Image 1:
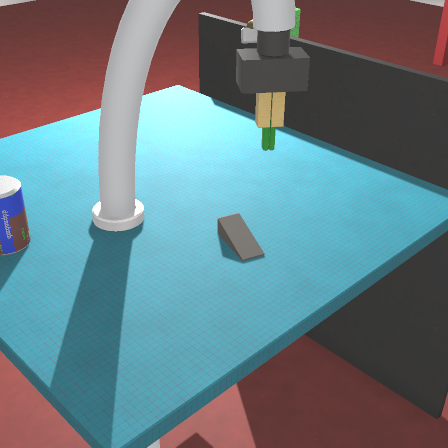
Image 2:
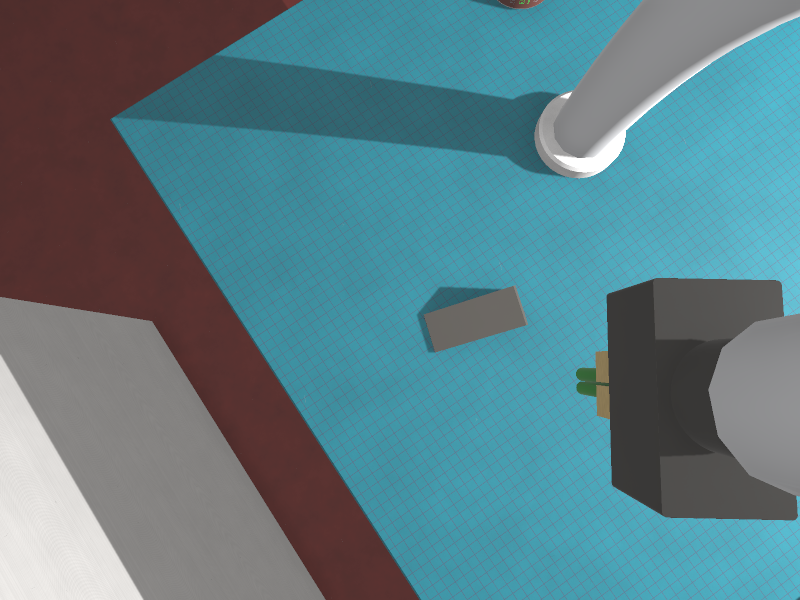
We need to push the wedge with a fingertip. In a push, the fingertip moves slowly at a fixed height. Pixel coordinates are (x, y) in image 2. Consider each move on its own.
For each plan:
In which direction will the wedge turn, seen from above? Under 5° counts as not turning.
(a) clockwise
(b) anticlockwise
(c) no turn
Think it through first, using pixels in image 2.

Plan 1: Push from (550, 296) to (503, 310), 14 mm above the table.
Center of mass: (485, 316)
The line of the push goes through the center of mass.
That leaves almost no lever to turn it.
Answer: c

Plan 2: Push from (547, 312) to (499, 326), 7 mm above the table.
Center of mass: (485, 316)
Looking along the push, its line passes 14 mm left of the center of mass.
Pushing on the left turns it clockwise.
Answer: a

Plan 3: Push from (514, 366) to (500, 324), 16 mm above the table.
Center of mass: (485, 316)
Looking along the push, its line passes 11 mm right of the center of mass.
Pushing on the right turns it counterclockwise.
Answer: b

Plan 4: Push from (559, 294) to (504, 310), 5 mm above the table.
Center of mass: (485, 316)
The line of the push goes through the center of mass.
That leaves almost no lever to turn it.
Answer: c

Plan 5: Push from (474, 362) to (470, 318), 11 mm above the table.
Center of mass: (485, 316)
Looking along the push, its line passes 15 mm left of the center of mass.
Pushing on the left turns it clockwise.
Answer: a

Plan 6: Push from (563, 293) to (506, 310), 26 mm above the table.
Center of mass: (485, 316)
The line of the push goes through the center of mass.
That leaves almost no lever to turn it.
Answer: c
